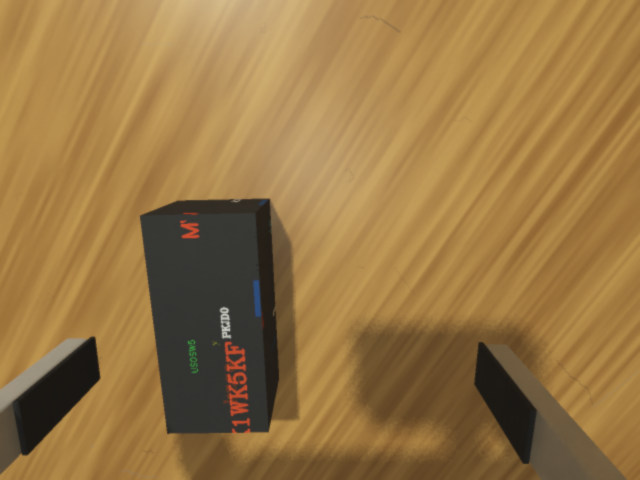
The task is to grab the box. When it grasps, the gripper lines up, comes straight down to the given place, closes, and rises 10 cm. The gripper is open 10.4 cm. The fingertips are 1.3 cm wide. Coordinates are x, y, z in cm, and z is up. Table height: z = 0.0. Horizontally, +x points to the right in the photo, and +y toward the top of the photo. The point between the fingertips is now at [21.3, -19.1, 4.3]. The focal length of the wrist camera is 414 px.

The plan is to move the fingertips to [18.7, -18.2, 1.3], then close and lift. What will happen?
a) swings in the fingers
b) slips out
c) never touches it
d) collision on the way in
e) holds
e

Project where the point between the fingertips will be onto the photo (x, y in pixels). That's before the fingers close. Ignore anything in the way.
[220, 290]

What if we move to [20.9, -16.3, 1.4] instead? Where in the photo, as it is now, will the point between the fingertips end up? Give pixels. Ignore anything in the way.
[280, 237]

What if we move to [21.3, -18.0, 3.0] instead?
[289, 306]
